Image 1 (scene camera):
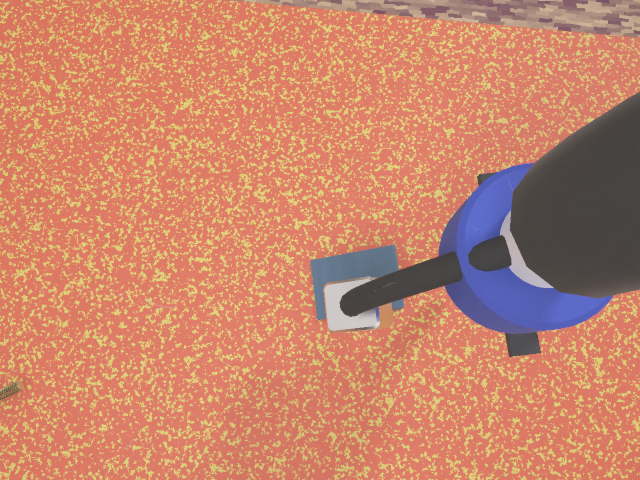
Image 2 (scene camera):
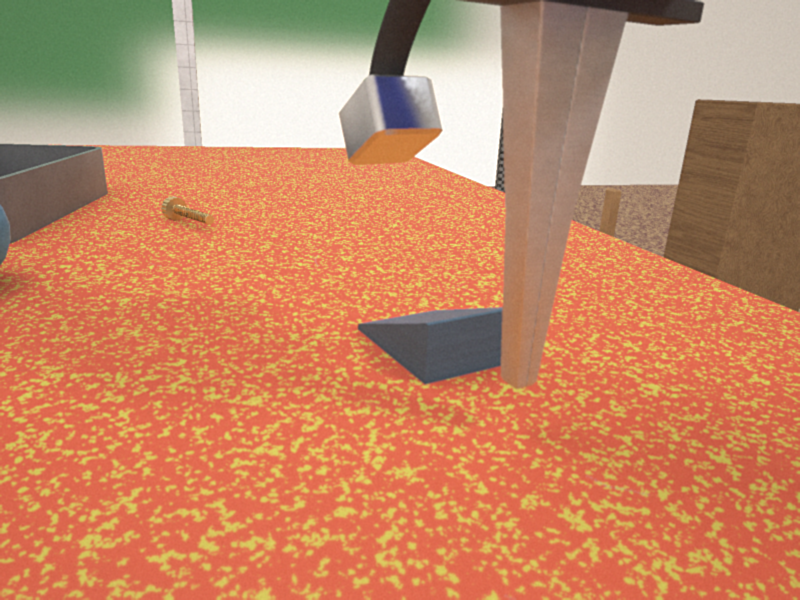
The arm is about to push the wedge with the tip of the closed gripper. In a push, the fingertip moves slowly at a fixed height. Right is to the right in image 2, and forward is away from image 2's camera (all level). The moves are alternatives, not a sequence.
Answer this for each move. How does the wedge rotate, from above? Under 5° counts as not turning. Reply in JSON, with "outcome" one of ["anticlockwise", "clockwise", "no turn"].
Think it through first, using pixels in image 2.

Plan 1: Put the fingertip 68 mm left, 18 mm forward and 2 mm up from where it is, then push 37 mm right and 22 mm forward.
Center of mass: [441, 334]
Path: [326, 347] to [423, 327]
Looking along the push, its line passes 14 mm right of the center of mass.
Pushing on the right turns it counterclockwise.
Answer: {"outcome": "anticlockwise"}

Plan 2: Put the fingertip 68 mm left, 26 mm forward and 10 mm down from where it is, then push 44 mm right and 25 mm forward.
Center of mass: [441, 334]
Path: [326, 365] to [437, 342]
Looking along the push, its line passes 8 mm right of the center of mass.
Pushing on the right turns it counterclockwise.
Answer: {"outcome": "anticlockwise"}

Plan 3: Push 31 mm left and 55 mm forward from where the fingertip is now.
Center of mass: [441, 334]
Path: [518, 382] to [421, 319]
Looking along the push, its line passes 13 mm left of the center of mass.
Pushing on the left turns it clockwise.
Answer: {"outcome": "clockwise"}
